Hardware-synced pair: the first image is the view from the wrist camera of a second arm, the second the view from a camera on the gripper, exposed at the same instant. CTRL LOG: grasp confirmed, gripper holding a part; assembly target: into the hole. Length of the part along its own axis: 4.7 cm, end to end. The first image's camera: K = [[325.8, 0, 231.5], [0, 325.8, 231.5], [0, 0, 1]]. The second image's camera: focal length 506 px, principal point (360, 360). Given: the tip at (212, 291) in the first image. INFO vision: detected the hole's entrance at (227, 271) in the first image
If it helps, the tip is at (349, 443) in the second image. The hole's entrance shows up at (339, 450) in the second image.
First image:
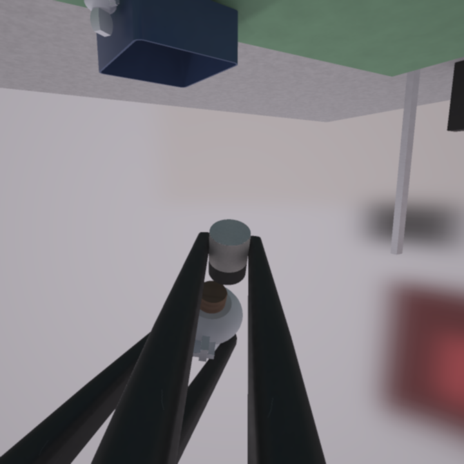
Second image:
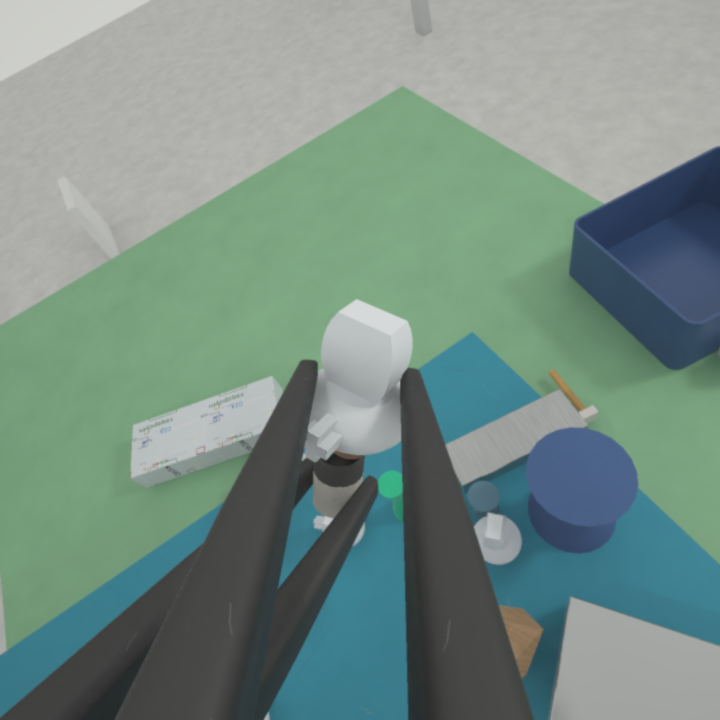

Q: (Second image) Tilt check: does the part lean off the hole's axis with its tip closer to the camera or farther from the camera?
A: Farther

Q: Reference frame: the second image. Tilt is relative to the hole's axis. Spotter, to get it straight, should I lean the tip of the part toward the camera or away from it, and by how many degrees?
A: Toward the camera, 4°

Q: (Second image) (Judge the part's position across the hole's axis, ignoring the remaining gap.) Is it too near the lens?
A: Yes

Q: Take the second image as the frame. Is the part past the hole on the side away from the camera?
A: No

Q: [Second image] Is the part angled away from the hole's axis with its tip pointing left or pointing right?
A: Left

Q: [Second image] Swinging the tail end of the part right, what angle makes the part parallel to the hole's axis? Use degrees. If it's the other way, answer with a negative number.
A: -4
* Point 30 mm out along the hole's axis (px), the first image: (223, 311)
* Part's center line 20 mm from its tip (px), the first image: (207, 317)
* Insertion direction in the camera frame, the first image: [0.06, -0.77, -0.64]
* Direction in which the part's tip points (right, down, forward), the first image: [0.16, -0.77, -0.62]
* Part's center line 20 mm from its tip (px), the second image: (358, 395)
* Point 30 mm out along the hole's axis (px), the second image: (344, 378)
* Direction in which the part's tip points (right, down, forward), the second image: [-0.14, 0.80, 0.59]
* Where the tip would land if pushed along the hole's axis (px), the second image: (348, 465)
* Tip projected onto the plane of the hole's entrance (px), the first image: (213, 277)

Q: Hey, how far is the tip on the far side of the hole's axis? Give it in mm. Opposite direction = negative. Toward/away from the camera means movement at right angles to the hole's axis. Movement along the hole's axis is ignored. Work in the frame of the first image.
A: -4.1

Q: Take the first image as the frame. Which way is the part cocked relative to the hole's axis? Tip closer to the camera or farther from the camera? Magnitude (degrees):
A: 1° farther
